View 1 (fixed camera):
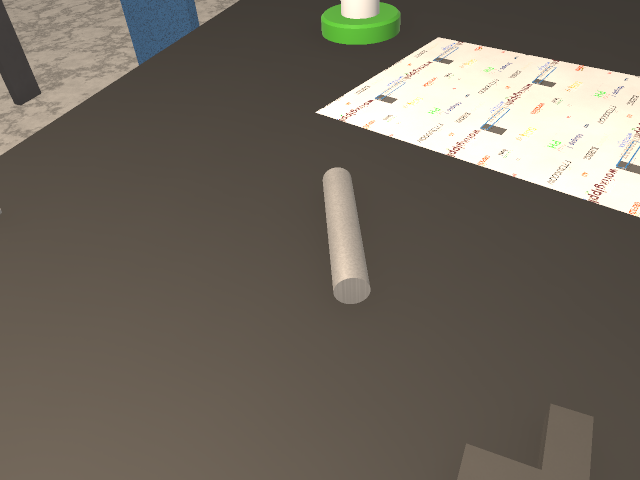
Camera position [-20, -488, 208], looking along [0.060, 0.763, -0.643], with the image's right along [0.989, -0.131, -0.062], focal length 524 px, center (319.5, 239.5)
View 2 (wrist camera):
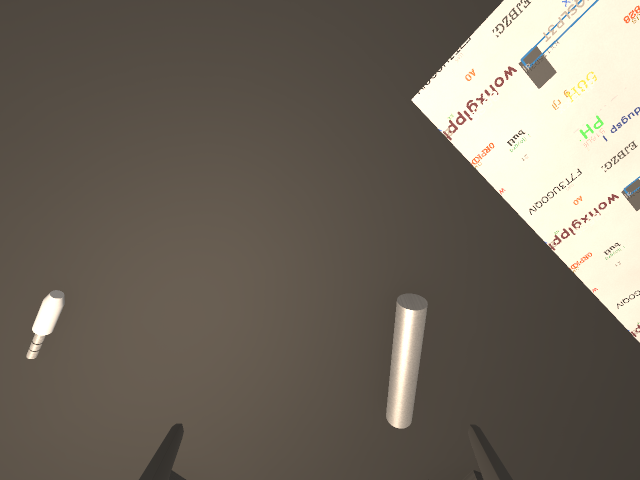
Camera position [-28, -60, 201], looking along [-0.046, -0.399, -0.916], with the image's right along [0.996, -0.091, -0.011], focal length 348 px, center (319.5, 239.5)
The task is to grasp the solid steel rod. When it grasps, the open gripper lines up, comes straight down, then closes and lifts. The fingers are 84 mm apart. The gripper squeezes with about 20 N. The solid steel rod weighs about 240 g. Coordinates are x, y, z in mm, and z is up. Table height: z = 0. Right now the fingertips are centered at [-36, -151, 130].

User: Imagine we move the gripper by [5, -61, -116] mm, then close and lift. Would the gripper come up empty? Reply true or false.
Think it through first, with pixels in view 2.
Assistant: Open fingertips: [276, 335] and [402, 335]
Their height above the table: 13 mm
Way in: a finger hits the solid steel rod at [406, 338].
Answer: true
